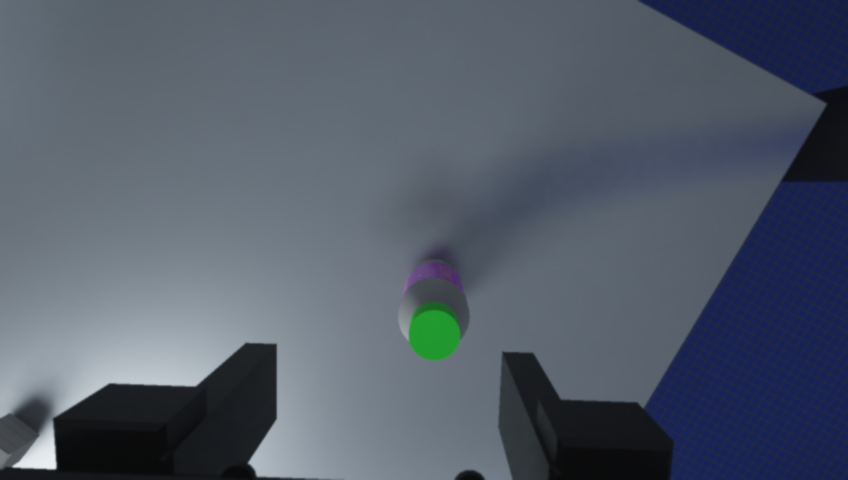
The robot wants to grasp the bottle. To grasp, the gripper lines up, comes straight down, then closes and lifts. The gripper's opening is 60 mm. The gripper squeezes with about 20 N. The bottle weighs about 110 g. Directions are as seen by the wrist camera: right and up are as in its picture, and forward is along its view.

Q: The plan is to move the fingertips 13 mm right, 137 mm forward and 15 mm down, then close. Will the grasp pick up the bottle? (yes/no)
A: yes
